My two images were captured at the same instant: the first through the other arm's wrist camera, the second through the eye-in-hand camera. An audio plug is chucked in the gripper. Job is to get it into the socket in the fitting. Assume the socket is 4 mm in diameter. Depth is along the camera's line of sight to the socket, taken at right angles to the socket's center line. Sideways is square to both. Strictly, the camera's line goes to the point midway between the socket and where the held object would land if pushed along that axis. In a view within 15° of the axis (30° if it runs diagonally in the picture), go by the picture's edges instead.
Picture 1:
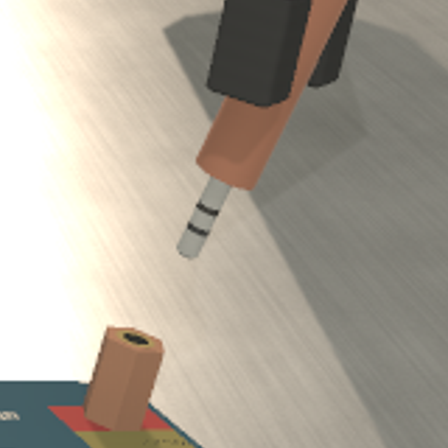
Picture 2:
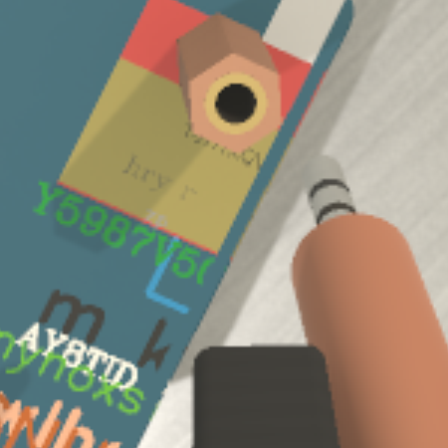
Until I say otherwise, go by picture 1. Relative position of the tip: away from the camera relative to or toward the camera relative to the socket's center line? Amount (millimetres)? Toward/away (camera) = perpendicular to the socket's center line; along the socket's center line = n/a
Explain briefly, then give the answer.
Picture 1: tip at (185, 254), socket at (135, 339)
Picture 2: tip at (321, 170), socket at (235, 103)
Let g be the gap along the axis, d the offset away from picture 1's camera, and s the offset to the right in picture 1
s ≈ 3.4 mm
In picture 1 it looks 14.3 mm out along the axis: 0.95 g + 0.32 d = 14.3
In picture 2 it looks 5.0 mm across the axis (right is positive): 1.0 d + 0.06 s = 5.0
Solving: g = 13.4 mm, d = 4.8 mm
Answer: 4.8 mm away

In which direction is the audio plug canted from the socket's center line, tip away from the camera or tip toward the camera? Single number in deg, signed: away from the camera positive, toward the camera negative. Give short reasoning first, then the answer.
If it were straight, the audio plug would be seen about 75° from end-on
It's seen about 71° from end-on
Its back end leans 75 - 71 = 4° toward the camera, so its tip points away from the camera
Answer: 4

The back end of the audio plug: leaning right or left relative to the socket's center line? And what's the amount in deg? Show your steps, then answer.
Tip at (185, 254)
20 mm back along its center line: (242, 137)
If it were straight, that would be at (225, 128)
The difference has a component of 19.4 px right
At about 6.88 px/mm, that's 19.4 / 6.88 = 2.8 mm
Its back end leans asin(2.8 / 20) = 8° that way, so its tip points left
Answer: 8° right

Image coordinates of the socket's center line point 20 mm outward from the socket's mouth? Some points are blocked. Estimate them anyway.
(174, 214)

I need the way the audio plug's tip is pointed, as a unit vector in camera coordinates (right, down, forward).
[-0.41, 0.85, 0.34]

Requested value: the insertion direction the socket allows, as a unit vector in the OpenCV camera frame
[-0.28, 0.92, 0.27]

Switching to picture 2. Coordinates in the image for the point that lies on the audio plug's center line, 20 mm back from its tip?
(367, 318)

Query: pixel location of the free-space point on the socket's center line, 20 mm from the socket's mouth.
(267, 189)

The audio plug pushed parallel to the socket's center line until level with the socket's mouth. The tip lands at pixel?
(294, 114)

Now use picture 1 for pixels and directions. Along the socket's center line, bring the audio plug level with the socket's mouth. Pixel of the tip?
(160, 336)

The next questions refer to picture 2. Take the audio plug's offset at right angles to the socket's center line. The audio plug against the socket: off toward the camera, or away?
away
